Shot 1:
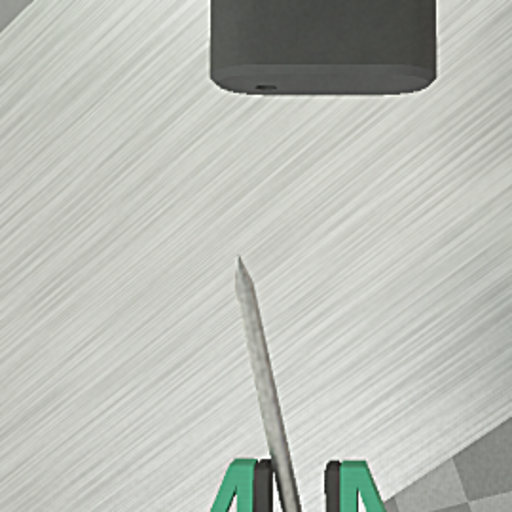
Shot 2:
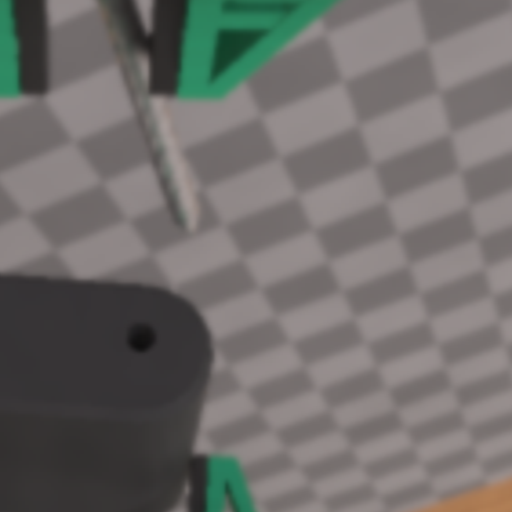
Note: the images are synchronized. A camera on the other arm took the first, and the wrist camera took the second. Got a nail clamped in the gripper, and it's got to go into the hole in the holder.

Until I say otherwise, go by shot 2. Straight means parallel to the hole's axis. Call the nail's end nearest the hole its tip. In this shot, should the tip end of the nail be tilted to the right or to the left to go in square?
It should be tilted to the left.
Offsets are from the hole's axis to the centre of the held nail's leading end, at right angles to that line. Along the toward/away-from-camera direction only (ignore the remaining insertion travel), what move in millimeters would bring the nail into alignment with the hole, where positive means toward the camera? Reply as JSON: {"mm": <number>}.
{"mm": 1.3}
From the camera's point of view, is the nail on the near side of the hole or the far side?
The far side.
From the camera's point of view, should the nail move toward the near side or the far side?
Toward the near side.
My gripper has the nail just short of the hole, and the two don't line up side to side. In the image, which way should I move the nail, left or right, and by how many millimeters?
Left, 3.0 mm
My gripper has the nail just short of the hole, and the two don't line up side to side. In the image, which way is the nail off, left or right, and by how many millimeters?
Right, 3.0 mm
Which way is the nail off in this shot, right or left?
It's off to the right.
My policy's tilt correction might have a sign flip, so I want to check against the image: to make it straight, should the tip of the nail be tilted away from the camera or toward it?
The tip should be tilted away from the camera.
